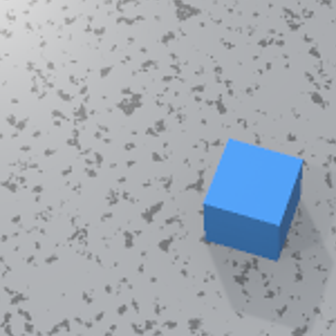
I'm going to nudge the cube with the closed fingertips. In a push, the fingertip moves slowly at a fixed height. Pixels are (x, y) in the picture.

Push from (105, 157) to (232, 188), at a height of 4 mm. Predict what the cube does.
It slides, and turns clockwise by about 20° (seen from above).
